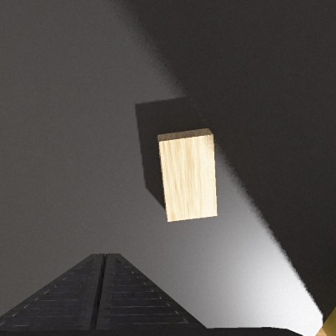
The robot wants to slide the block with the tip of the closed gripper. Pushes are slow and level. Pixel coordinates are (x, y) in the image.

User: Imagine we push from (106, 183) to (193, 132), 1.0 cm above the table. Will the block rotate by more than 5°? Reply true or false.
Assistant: true
